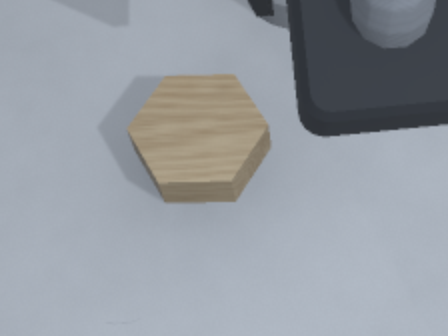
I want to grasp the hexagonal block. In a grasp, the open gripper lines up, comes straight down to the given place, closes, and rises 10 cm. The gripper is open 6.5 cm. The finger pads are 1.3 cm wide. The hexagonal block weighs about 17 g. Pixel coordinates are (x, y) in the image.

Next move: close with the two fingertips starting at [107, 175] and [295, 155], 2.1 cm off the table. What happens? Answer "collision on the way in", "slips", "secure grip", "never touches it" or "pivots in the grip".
never touches it
